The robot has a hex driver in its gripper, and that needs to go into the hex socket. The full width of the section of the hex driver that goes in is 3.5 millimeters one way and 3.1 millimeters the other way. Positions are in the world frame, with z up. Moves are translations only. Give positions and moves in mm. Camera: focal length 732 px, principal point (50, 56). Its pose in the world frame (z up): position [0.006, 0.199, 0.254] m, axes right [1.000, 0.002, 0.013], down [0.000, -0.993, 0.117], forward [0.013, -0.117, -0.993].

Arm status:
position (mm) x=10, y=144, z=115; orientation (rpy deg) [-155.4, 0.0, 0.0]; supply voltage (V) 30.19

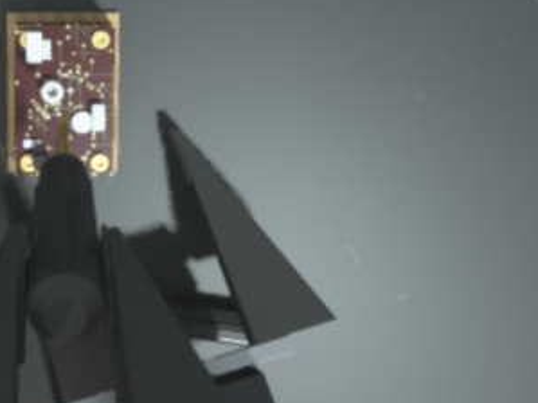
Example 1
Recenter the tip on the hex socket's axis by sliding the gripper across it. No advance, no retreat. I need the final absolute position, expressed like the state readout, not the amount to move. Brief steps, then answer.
Now at x=10, y=144, z=115
Move by x=-3, y=5, z=0
x: 10 - 3 = 7
y: 144 + 5 = 149
z: 115 + 0 = 115
Final answer: x=7, y=149, z=115
